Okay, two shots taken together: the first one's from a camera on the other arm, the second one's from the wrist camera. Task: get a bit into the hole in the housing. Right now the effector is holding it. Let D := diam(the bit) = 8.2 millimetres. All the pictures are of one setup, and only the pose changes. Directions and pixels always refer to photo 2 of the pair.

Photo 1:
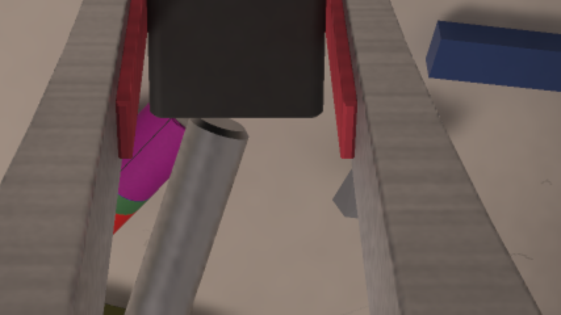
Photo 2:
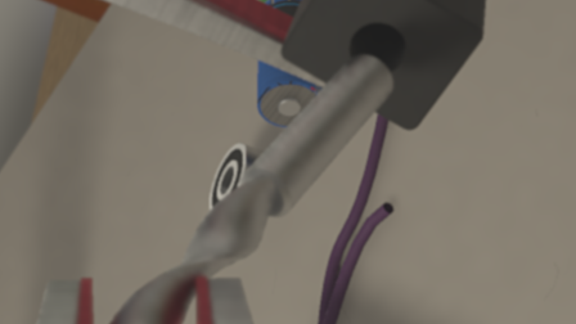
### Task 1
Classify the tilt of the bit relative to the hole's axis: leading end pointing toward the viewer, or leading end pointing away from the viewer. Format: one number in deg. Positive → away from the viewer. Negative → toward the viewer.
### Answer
-13

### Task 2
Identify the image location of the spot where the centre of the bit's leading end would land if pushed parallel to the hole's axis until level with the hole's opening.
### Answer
(375, 56)

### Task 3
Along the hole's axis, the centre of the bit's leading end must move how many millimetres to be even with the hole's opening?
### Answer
7.2 mm

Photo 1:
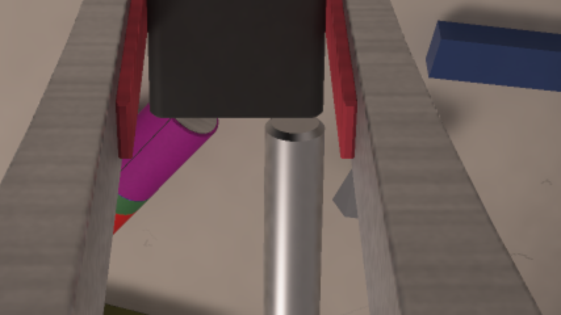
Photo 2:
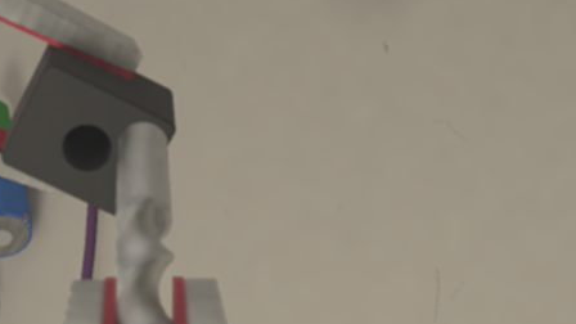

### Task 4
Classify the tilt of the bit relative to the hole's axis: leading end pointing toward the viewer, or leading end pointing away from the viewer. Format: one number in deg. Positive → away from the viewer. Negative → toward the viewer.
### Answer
0

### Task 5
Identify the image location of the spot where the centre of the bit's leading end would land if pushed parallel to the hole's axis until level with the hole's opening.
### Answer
(142, 123)

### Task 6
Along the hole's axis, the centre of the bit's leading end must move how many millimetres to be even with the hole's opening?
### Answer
10.5 mm
